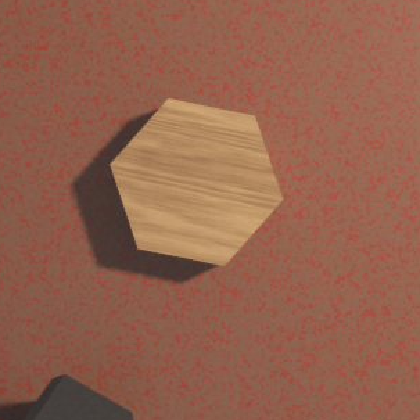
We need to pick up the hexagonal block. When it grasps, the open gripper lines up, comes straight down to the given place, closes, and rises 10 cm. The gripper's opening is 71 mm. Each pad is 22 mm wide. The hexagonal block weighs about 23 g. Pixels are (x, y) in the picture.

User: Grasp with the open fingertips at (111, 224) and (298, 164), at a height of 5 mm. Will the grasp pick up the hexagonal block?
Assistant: Yes.
